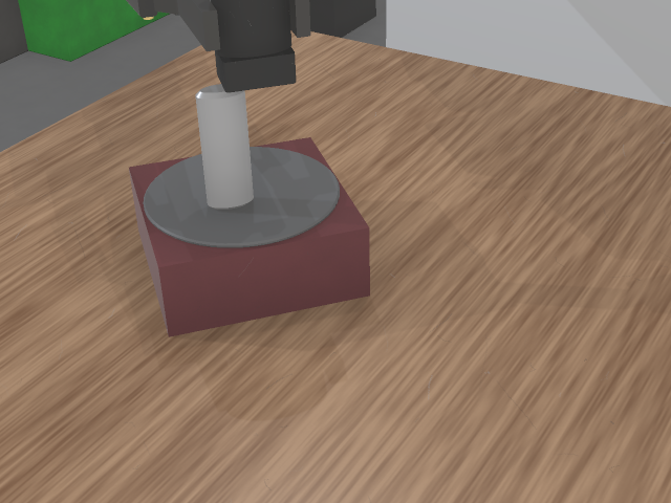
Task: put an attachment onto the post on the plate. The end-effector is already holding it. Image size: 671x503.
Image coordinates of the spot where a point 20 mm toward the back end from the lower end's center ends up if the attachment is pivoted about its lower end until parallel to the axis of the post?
(252, 34)
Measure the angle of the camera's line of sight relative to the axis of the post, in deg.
66
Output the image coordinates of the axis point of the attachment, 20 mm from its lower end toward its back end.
(252, 34)
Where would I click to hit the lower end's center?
(256, 78)
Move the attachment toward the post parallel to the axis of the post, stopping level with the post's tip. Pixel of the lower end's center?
(256, 81)
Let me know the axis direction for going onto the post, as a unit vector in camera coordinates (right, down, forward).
[0.03, 0.84, 0.55]
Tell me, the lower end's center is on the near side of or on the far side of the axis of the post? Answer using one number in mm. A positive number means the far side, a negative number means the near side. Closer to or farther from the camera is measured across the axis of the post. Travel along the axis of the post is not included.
4.3
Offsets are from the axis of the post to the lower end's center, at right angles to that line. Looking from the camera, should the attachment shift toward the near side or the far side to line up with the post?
Near side
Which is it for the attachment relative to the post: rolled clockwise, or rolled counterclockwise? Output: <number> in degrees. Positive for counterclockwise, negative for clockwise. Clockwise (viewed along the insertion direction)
-1
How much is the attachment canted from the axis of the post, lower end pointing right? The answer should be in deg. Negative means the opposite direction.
0
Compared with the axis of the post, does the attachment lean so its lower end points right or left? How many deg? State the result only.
0 degrees
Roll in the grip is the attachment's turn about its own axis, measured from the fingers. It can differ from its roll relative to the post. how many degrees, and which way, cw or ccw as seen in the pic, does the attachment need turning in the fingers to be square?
3° ccw
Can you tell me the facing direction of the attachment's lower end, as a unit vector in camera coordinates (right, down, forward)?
[0.03, 0.84, 0.55]
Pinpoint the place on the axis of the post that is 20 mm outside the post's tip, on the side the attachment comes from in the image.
(215, 43)
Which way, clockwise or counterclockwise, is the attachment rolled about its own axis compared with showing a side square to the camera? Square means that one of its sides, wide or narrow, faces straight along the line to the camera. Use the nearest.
Counterclockwise
